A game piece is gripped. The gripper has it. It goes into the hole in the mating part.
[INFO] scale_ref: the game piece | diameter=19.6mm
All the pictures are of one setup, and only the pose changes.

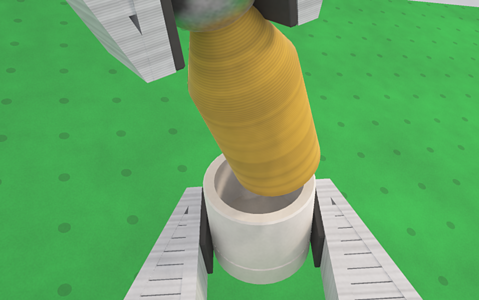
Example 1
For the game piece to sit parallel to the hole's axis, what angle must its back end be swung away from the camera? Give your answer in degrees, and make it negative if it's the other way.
12

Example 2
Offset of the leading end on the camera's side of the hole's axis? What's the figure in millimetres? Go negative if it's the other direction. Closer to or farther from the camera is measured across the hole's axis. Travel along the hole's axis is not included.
-2.6

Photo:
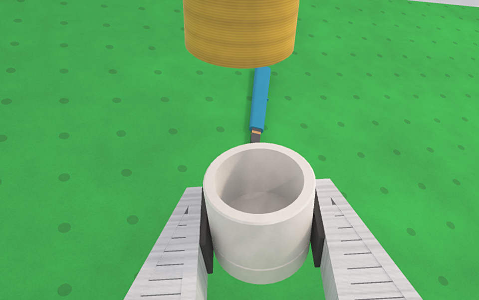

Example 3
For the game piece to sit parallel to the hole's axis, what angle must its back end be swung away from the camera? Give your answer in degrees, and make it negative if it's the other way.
-5

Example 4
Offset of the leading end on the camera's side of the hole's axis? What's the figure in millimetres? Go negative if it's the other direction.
-4.0

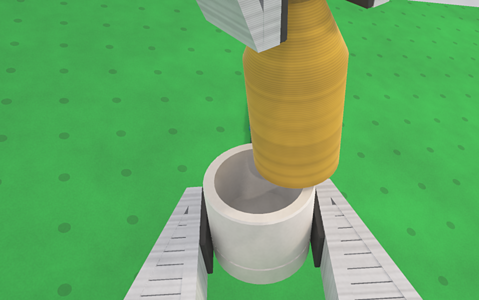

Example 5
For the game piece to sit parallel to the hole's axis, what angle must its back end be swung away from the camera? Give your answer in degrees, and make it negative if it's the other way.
2

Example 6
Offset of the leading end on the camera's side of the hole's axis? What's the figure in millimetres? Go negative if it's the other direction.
-6.2

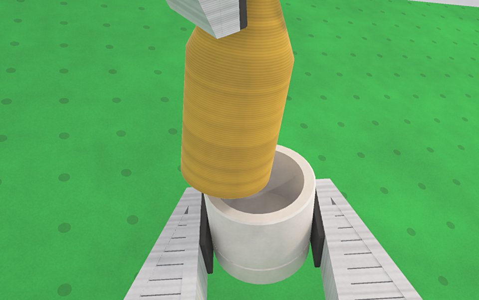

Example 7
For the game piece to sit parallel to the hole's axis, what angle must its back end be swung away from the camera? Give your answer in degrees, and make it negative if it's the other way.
-6

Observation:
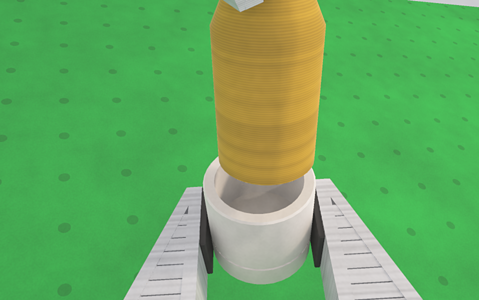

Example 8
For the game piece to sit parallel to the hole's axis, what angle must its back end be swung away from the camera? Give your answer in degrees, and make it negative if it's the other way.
-9

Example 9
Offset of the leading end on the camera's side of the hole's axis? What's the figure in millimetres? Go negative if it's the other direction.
2.2

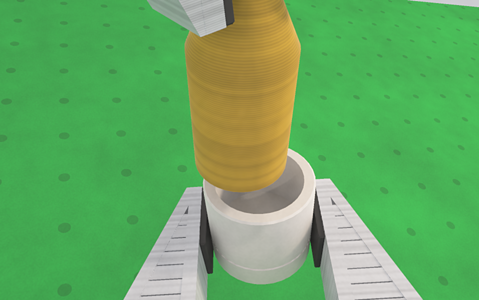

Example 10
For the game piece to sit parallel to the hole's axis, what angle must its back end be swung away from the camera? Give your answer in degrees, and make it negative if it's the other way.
2

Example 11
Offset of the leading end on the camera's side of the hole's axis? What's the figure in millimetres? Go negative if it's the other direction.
-0.6

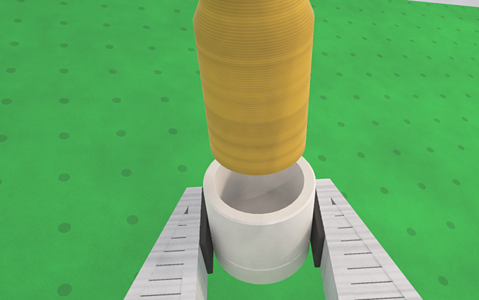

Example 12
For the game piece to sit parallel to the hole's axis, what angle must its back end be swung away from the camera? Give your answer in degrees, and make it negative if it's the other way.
0

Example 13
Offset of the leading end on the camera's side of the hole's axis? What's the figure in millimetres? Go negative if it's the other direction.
0.0

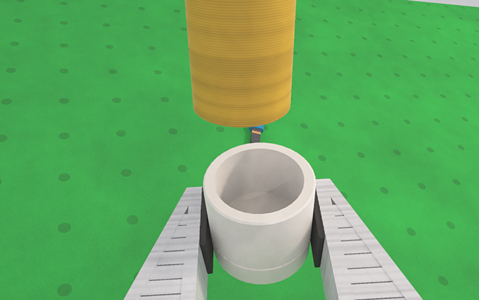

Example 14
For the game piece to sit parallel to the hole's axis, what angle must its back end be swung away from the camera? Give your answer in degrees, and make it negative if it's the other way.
-11

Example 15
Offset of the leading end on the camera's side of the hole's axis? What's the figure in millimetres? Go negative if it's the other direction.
-3.8
